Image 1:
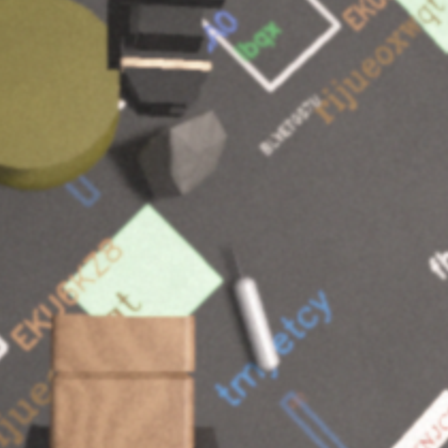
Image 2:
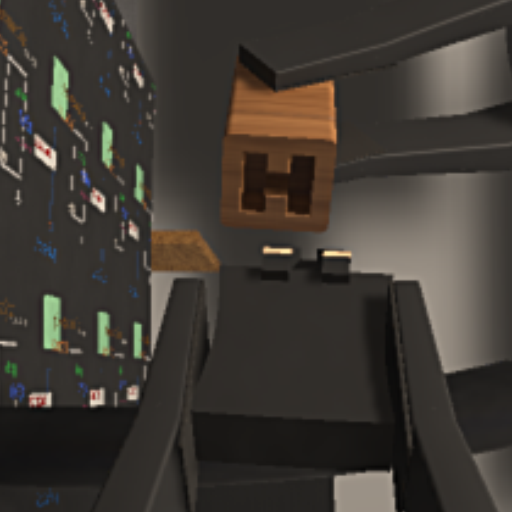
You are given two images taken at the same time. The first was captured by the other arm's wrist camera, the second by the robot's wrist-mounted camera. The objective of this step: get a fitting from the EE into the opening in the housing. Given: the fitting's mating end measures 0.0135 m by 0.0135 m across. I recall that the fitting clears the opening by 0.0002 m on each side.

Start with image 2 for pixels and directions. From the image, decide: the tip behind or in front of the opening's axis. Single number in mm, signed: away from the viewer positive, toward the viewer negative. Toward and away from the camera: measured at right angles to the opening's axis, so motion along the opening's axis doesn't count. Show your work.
Image 2: tip at (308, 265), opening at (277, 184)
Image 1: tip at (161, 110), opening at (122, 316)
Let g be the gap along the axis, d the offset away from image 2's camera, and s the offset to the right in image 2
s ≈ 6.1 mm
In image 2 it looks 13.1 mm out along the axis: 0.54 g + 0.84 d - 0.03 s = 13.1
In image 1 it looks 33.7 mm out along the axis: 1.0 g + 0.02 s = 33.7
Solving: g = 33.6 mm, d = -5.8 mm
Answer: -5.8

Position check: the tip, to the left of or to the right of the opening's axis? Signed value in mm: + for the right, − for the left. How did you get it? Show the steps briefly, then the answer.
Tip at (308, 265), opening at (277, 184)
Gap along the axis ≈ 33.6 mm
Pushed straight in, it lands at (308, 160)
Its miss has a component of 30.7 px to the right
Scale that way ≈ 5.06 px/mm
Offset = 30.7 / 5.06 = 6.1 mm
Answer: 6.1

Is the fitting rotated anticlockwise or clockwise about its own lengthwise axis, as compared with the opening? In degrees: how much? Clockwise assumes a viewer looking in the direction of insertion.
3° anticlockwise

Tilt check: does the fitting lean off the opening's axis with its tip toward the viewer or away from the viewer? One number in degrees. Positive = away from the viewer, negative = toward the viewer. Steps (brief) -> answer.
If it were straight, the fitting would be seen about 38° from end-on
It's seen about 37° from end-on
Its rear end leans 38 - 37 = 1° toward the viewer, so its tip points away from the viewer
Answer: 1

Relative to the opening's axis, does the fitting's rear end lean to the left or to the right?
Left

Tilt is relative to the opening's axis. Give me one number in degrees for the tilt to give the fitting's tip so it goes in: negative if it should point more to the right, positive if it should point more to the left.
+4°
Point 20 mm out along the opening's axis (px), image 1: (123, 197)
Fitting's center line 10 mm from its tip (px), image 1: (162, 54)
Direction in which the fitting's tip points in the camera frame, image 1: [-0.01, 1.00, -0.02]
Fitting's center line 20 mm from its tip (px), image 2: (300, 347)
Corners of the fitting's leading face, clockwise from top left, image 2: (287, 247), (331, 249), (329, 284), (287, 281)
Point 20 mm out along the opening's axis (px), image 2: (274, 244)
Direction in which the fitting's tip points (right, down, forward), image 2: [0.04, -0.57, 0.82]
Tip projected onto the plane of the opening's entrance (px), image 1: (161, 316)
